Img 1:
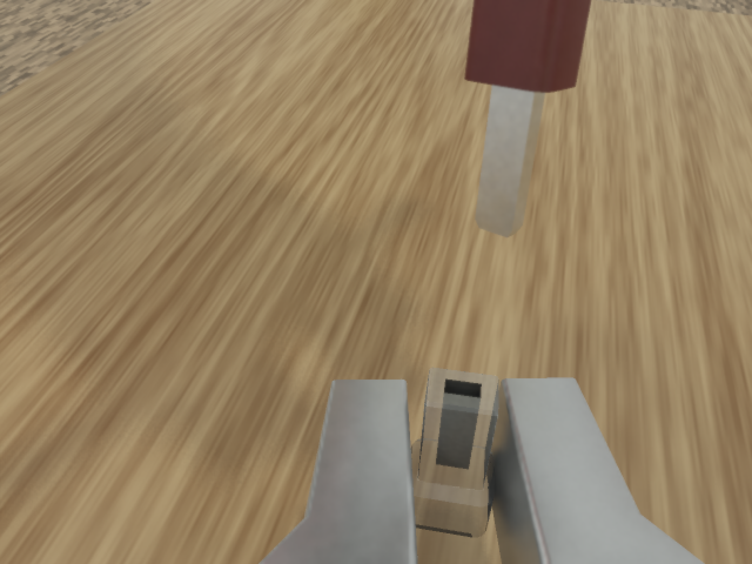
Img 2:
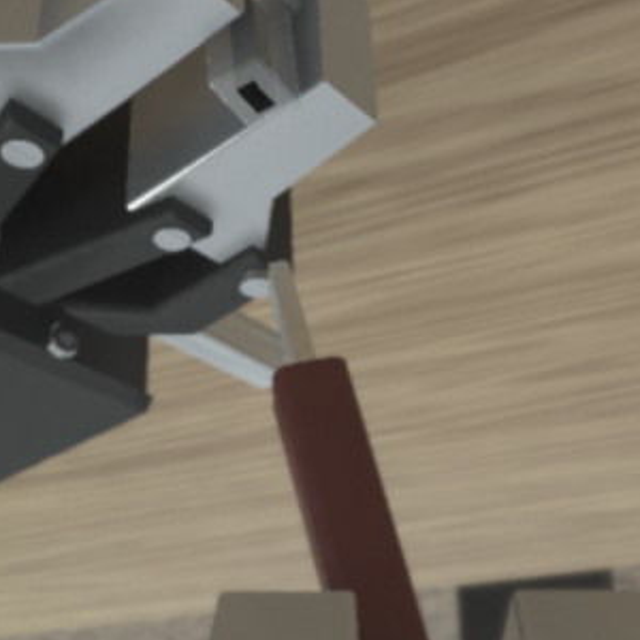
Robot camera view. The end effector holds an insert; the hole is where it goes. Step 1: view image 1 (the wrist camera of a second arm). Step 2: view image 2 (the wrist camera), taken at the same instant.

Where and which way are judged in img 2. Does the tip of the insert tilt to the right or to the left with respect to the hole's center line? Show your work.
Tip at (277, 272)
30 mm back along its center line: (357, 559)
If it were straight, that would be at (305, 578)
The difference has a component of 52.8 px to the right
At about 12.65 px/mm, that's 52.8 / 12.65 = 4.2 mm
Its rear end leans asin(4.2 / 30) = 8° that way, so its tip points to the left
=> left
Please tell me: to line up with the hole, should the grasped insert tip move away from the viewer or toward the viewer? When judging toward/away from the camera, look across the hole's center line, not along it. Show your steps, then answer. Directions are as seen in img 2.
Img 2: tip at (277, 272), hole at (255, 97)
Img 1: tip at (497, 230), hole at (462, 388)
Let g be the gap along the axis, d the offset away from img 2's camera, and s the offset to the right in img 2
s ≈ 0.5 mm
In img 2 it looks 15.8 mm out along the axis: 0.71 g + 0.71 d = 15.8
In img 1 it looks 14.8 mm out along the axis: 0.69 g - 0.32 d + 0.65 s = 14.8
Solving: g = 21.4 mm, d = 0.9 mm
=> toward
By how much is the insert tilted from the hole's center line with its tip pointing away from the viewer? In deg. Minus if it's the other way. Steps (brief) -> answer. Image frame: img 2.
If it were straight, the insert would be seen about 54° from end-on
It's seen about 50° from end-on
Its rear end leans 54 - 50 = 4° toward the viewer, so its tip points away from the viewer
=> 4
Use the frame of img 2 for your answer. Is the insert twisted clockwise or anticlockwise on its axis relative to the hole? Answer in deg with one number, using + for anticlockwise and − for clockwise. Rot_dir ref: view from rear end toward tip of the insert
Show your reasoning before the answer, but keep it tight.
Across its tip, its midline runs from (269, 274) to (285, 271)
Matched to the hole, that would run from (270, 276) to (283, 268)
So it's rolled about 32° clockwise
=> -32
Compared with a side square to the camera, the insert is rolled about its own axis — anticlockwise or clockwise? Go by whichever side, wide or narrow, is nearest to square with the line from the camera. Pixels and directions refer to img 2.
clockwise
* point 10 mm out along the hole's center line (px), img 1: (472, 322)
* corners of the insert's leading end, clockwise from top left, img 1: (478, 228), (487, 224), (515, 233), (507, 237)
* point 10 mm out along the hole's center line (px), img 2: (262, 172)
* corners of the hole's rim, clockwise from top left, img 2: (235, 89), (253, 80), (275, 105), (257, 114)
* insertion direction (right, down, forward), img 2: [-0.09, -0.87, 0.48]
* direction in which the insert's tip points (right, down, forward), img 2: [-0.22, -0.81, 0.54]
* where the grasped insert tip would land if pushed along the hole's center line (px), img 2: (261, 103)
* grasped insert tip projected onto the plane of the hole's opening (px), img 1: (472, 389)
